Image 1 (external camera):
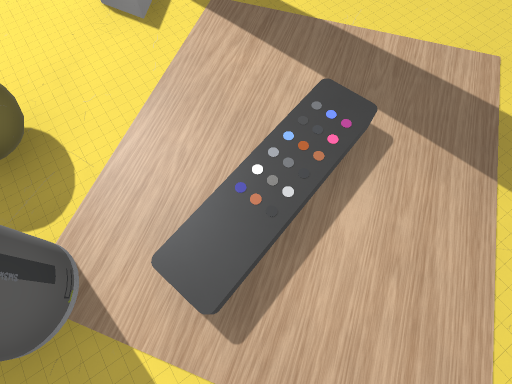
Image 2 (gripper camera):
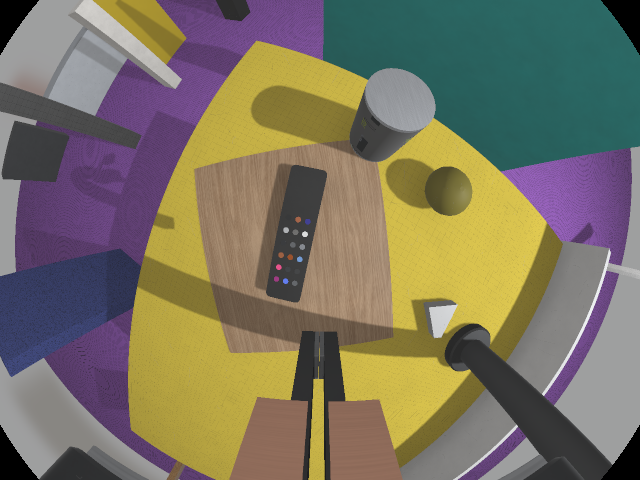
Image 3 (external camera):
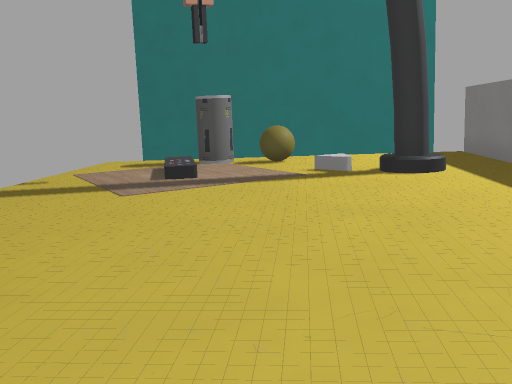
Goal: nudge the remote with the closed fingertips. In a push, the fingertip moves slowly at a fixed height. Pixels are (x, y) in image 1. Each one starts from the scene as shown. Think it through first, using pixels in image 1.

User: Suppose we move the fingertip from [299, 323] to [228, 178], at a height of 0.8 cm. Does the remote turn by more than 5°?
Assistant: Center of mass: [275, 182]
Looking along the push, its line passes 2.6 cm left of the center of mass.
Pushing on the left turns it clockwise.
Answer: Yes

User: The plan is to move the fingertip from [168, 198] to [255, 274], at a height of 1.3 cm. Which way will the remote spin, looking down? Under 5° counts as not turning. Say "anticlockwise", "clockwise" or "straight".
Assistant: Center of mass: [275, 182]
Looking along the push, its line passes 5.3 cm right of the center of mass.
Pushing on the right turns it counterclockwise.
Answer: anticlockwise

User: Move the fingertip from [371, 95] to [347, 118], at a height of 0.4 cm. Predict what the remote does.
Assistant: Center of mass: [275, 182]
Looking along the push, its line passes 0.1 cm left of the center of mass.
That leaves almost no lever to turn it.
Answer: It slides along with almost no turn.
